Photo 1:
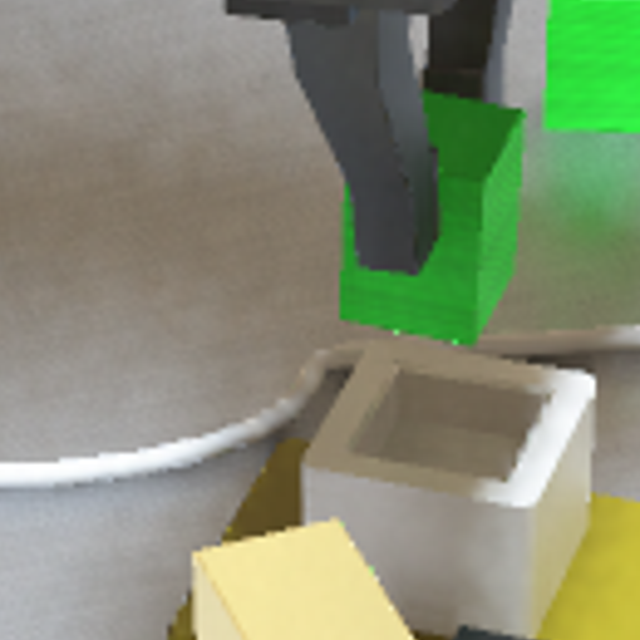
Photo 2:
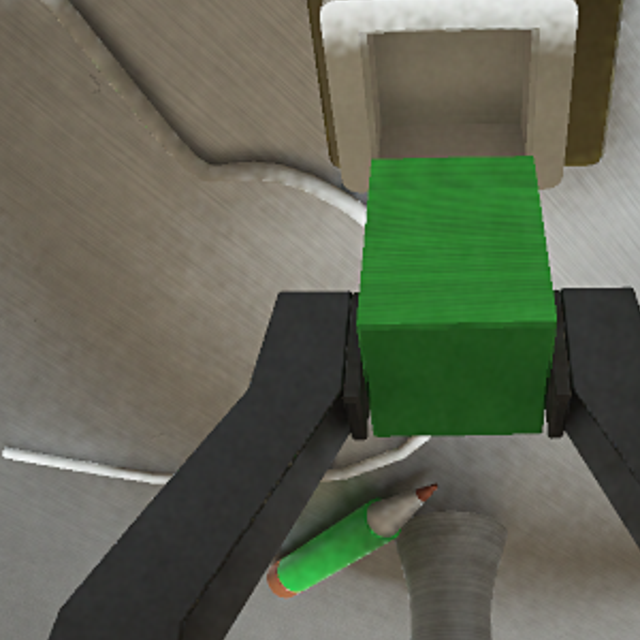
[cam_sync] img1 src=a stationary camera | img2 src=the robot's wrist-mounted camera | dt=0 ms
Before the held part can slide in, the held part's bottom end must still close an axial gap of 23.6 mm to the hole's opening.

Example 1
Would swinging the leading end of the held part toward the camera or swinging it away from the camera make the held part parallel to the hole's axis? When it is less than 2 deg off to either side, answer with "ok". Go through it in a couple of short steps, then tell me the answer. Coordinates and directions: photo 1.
If it were straight, the held part would be seen about 57° from end-on
It's seen about 56° from end-on
Its tail end leans 57 - 56 = 1° toward the camera, so its leading end points away from the camera
Answer: ok
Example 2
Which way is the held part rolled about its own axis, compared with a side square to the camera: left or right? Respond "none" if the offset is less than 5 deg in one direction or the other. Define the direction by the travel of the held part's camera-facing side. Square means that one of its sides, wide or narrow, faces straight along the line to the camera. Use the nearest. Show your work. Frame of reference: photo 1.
Across its leading end, its midline runs from (364, 285) to (491, 310)
Square to the camera, that would run from (360, 295) to (494, 300)
So it's rolled about 16° left
Answer: left
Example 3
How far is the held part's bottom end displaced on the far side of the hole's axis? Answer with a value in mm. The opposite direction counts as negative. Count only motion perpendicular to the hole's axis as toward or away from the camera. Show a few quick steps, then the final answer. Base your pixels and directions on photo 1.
Photo 1: leading end at (427, 298), hole at (450, 420)
Photo 2: leading end at (453, 216), hole at (450, 101)
Let g be the gap along the axis, d the offset away from photo 1's camera, and s the offset to the right in photo 1
s ≈ -4.1 mm
In photo 1 it looks 20.0 mm out along the axis: 0.82 g + 0.57 d = 20.0
In photo 2 it looks 0.1 mm across the axis (right is positive): -0.96 d - 0.29 s = 0.1
Solving: g = 23.6 mm, d = 1.1 mm
Answer: 1.1
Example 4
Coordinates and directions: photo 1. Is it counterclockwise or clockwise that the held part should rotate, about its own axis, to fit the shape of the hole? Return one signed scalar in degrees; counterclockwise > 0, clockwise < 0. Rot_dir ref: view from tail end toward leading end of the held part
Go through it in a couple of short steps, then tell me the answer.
Across its leading end, its midline runs from (364, 285) to (491, 310)
Matched to the hole, that would run from (363, 285) to (491, 310)
So it's rolled about 0°
Answer: 0
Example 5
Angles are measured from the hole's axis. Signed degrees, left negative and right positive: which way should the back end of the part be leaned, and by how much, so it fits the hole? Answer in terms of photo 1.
-2°
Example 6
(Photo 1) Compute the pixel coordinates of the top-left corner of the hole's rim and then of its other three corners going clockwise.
(399, 364), (548, 390), (503, 478), (350, 449)
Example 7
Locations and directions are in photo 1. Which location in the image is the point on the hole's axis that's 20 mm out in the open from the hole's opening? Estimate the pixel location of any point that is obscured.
(452, 320)
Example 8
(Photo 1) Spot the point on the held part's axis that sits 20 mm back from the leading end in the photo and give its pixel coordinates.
(432, 194)
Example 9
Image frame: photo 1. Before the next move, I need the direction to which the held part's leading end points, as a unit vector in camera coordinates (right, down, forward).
[0.03, 0.76, 0.65]
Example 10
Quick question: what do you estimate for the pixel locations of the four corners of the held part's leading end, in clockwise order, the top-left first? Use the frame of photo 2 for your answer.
(375, 159), (529, 156), (522, 266), (385, 269)
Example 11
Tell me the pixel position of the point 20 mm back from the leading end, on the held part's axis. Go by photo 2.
(456, 315)
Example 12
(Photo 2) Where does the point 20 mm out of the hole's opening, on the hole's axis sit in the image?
(452, 178)
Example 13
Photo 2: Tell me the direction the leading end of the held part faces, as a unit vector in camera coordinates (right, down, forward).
[0.00, -0.74, 0.68]
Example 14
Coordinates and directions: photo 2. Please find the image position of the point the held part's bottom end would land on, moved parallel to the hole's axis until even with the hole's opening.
(451, 121)
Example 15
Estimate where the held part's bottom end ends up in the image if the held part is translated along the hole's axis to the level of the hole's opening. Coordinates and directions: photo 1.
(425, 415)
